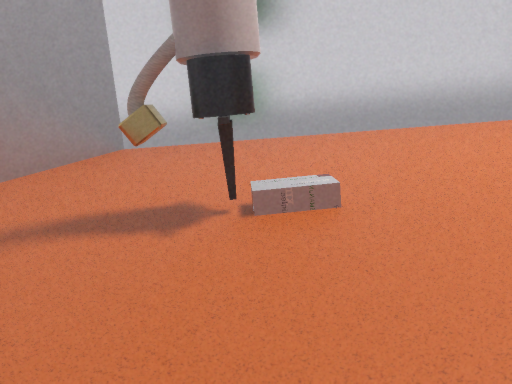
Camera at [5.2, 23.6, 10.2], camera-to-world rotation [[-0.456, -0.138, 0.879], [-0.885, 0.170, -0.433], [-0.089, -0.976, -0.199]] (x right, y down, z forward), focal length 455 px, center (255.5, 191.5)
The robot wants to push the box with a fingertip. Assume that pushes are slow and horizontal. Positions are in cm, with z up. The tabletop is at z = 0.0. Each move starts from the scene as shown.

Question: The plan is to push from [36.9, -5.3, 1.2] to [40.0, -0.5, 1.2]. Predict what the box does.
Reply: It slides along with almost no turn.

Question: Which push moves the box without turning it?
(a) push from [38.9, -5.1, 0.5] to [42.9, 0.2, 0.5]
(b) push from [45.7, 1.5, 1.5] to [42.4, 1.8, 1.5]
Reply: (b)

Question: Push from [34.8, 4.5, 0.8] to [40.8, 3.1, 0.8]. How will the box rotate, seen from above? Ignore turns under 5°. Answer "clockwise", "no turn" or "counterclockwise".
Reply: clockwise

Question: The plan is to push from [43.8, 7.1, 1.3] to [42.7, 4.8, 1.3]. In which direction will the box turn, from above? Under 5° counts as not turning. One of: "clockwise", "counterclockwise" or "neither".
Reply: neither

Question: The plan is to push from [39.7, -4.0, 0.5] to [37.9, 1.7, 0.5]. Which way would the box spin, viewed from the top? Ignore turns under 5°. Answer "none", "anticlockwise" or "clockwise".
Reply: clockwise

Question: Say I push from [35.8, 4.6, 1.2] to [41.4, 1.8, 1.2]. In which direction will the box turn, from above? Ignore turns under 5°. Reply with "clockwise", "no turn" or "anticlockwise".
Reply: no turn

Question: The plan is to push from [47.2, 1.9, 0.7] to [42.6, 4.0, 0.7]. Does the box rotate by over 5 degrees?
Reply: Yes

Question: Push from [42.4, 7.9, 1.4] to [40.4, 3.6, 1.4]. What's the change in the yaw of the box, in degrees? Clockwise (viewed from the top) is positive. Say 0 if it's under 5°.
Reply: -9

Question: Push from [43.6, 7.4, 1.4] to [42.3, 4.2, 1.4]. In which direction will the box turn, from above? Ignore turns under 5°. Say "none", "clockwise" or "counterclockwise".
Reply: none

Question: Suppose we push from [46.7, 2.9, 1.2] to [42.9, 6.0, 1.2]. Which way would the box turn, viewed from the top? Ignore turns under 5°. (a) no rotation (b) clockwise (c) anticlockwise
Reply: c

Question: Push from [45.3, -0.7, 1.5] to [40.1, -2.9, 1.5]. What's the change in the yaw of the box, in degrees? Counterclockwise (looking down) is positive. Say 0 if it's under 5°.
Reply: -22
